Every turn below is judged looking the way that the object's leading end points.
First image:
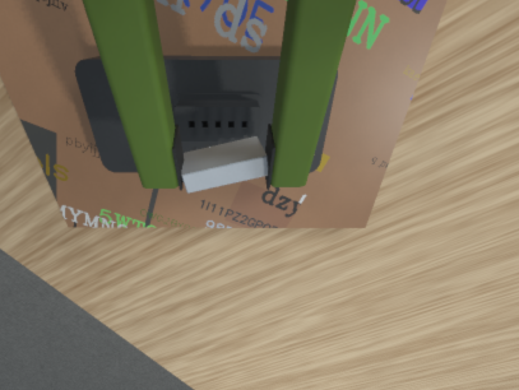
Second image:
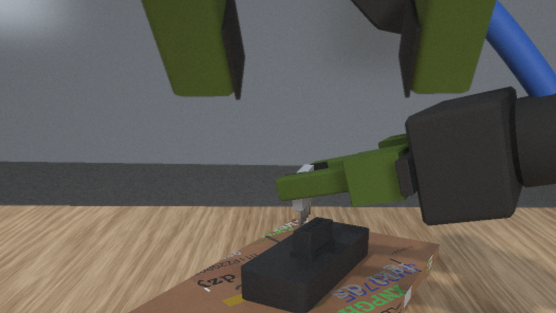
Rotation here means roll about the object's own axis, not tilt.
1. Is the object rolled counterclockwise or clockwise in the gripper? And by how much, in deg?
Counterclockwise, 11 degrees
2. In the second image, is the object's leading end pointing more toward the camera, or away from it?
Away
